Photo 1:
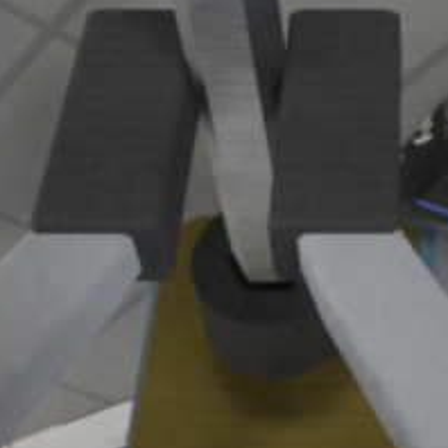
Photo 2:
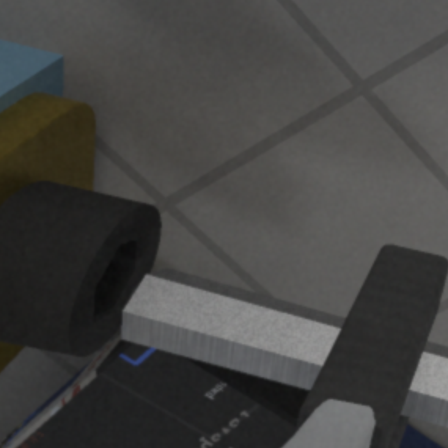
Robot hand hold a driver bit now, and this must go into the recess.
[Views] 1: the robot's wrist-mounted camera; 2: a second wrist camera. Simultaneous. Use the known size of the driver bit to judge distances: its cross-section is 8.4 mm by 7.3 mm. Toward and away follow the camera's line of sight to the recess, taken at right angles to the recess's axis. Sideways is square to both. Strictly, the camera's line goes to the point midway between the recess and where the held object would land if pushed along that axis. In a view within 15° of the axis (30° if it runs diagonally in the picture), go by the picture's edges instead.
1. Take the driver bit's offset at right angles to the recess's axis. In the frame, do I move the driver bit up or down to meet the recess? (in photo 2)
up
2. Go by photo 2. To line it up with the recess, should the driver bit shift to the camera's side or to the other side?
the other side
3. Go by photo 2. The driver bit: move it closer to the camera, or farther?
Farther
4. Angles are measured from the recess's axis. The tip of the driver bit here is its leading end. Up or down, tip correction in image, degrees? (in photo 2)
Down 3°
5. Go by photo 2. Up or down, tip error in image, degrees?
Up 3°
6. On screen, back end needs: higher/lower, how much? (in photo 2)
Higher, 3°
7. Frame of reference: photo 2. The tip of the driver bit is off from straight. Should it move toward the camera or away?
toward
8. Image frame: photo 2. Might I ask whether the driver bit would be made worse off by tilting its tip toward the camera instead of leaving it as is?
No
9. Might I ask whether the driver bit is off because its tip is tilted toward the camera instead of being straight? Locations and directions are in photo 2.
No
